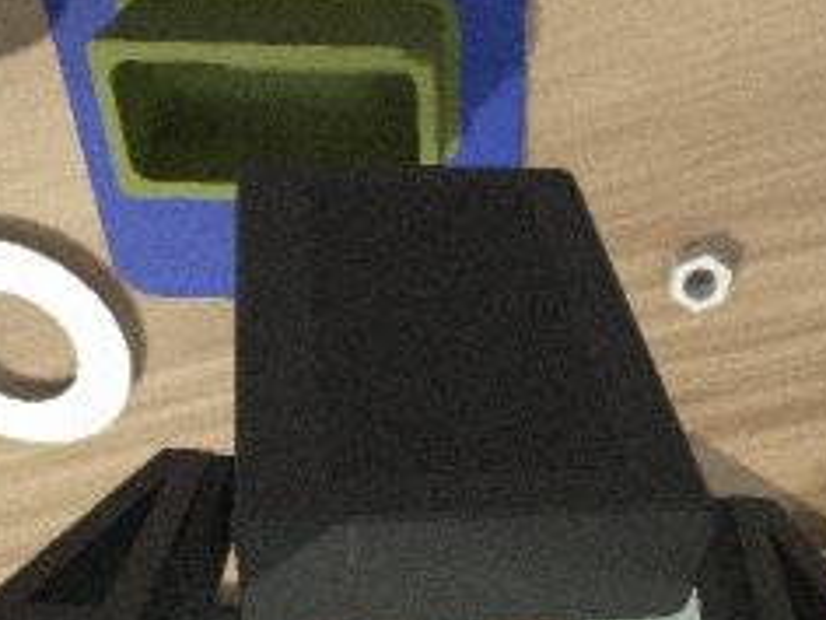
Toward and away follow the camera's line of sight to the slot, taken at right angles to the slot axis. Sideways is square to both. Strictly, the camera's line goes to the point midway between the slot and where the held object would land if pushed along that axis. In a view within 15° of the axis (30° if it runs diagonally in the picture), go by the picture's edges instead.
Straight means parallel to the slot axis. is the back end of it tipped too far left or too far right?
right
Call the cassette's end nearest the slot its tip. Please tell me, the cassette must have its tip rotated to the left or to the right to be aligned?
To the right.
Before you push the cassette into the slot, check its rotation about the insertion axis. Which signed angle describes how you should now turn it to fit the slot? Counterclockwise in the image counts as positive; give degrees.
+5°
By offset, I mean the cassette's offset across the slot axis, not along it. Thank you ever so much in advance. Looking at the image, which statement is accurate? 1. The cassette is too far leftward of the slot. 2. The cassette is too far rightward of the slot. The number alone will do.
2
